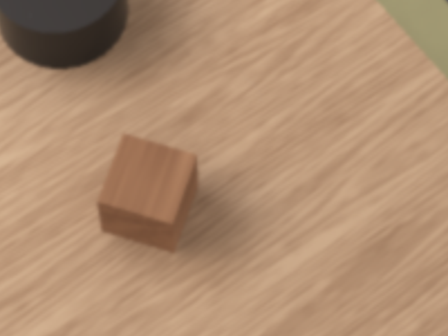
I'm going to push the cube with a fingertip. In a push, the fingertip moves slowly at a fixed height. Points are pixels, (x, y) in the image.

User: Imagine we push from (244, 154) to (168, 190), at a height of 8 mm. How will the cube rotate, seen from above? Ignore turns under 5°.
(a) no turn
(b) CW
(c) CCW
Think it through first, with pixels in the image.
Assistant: In the image, it goes mostly left.
The center of mass is at (148, 193). Projected to the push's height, it's at (149, 201).
The push's line passes through the center of mass.
Pushing left, through the center of mass, slides it with almost no turn.
Answer: a
